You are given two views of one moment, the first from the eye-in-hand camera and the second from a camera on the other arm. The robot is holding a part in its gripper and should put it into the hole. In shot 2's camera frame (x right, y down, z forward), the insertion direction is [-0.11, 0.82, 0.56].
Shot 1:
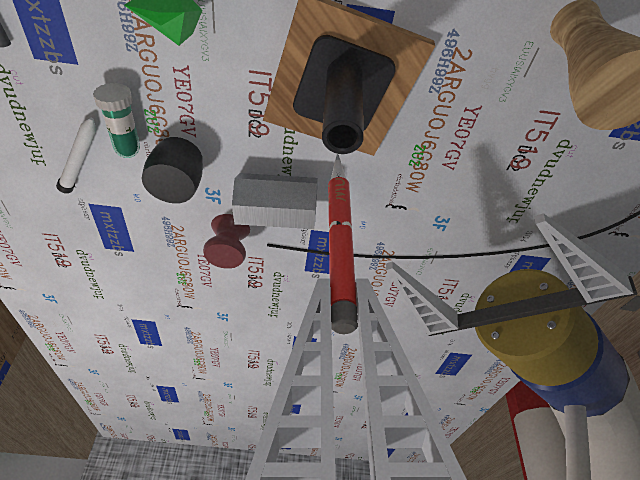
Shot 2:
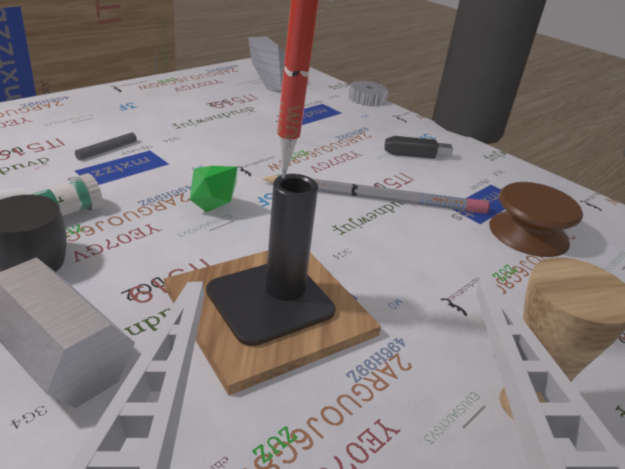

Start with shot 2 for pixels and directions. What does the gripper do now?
Swing the part's tail end 2 degrees away from the camera, pivoting on its leading end. Shift the part 5.3 mm right and 3.5 mm away from the camera. Then push it straight in.
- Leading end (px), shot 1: (337, 154)
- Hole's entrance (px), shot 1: (342, 138)
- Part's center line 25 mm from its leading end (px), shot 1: (339, 193)
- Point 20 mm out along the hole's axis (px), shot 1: (341, 167)
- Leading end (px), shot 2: (283, 177)
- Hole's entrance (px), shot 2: (295, 184)
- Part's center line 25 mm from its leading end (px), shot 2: (290, 121)
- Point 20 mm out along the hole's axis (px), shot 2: (300, 139)
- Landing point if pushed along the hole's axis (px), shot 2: (282, 187)
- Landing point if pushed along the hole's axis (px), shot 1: (337, 148)
